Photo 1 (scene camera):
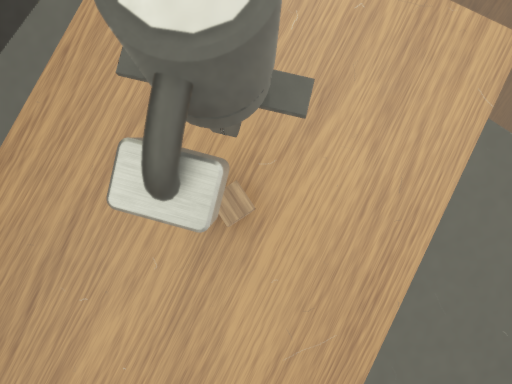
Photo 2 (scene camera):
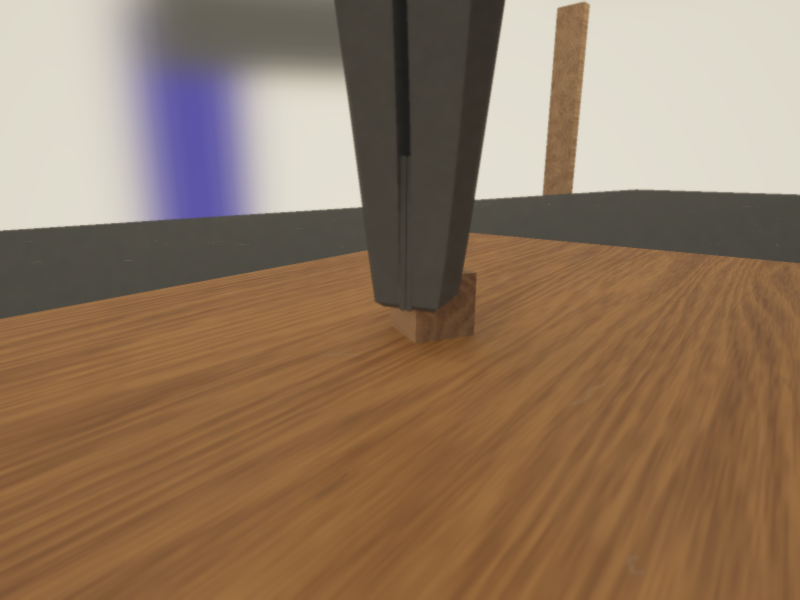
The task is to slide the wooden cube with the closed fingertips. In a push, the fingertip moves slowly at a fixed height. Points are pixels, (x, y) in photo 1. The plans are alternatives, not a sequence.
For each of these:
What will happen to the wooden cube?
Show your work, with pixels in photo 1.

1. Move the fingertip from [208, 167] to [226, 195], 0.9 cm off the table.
Center of mass: [232, 204]
The line of the push goes through the center of mass.
That leaves almost no lever to turn it.
Answer: It slides along with almost no turn.

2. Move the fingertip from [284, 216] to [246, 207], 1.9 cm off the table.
Center of mass: [232, 204]
The line of the push goes through the center of mass.
That leaves almost no lever to turn it.
Answer: It slides along with almost no turn.

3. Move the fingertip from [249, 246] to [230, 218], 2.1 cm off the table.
Center of mass: [232, 204]
Looking along the push, its line passes 0.7 cm left of the center of mass.
Pushing on the left turns it clockwise.
Answer: It slides, and turns clockwise by about 35° (seen from above).

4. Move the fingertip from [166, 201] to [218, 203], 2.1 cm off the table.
Center of mass: [232, 204]
The line of the push goes through the center of mass.
The fingertip meets that side 35° from head-on, so it slides along it, and the force ends up left of the center of mass.
That turns it clockwise.
Answer: It slides, and turns clockwise by about 10° (seen from above).

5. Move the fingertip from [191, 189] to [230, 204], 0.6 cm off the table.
Center of mass: [232, 204]
The line of the push goes through the center of mass.
The fingertip meets that side 31° from head-on, so it slides along it, and the force ends up right of the center of mass.
That turns it counterclockwise.
Answer: It slides, and turns counterclockwise by about 25° (seen from above).

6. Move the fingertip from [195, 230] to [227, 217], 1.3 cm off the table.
Center of mass: [232, 204]
Looking along the push, its line passes 0.8 cm right of the center of mass.
Pushing on the right turns it counterclockwise.
Answer: It slides, and turns counterclockwise by about 40° (seen from above).
